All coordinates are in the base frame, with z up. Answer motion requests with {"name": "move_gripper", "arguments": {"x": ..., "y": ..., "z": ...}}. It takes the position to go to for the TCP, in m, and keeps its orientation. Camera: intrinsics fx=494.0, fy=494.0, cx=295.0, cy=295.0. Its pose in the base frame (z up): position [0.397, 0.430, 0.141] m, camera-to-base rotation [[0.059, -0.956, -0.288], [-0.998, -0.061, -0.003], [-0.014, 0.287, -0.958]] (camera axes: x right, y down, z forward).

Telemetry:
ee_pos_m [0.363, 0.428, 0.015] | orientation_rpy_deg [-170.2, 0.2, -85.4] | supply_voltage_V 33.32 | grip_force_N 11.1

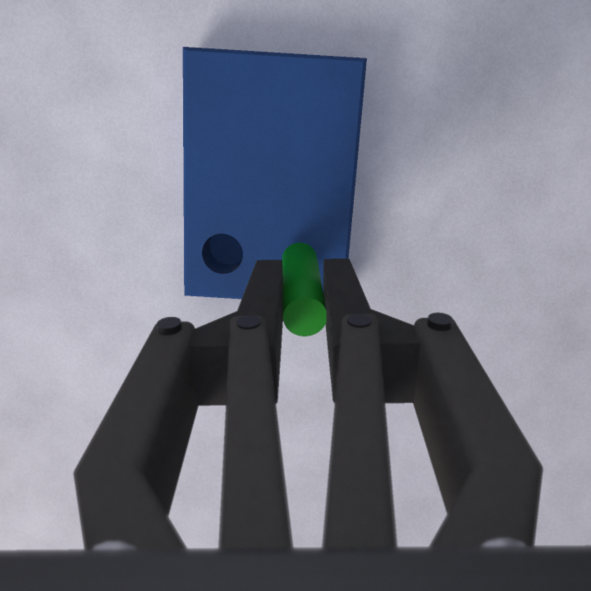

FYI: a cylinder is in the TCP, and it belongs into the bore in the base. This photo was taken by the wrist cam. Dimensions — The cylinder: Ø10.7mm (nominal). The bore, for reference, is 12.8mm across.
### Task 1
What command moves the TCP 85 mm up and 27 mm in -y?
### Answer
{"name": "move_gripper", "arguments": {"x": 0.363, "y": 0.401, "z": 0.100}}
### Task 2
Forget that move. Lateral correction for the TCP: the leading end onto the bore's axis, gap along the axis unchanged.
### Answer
{"name": "move_gripper", "arguments": {"x": 0.363, "y": 0.452, "z": 0.015}}
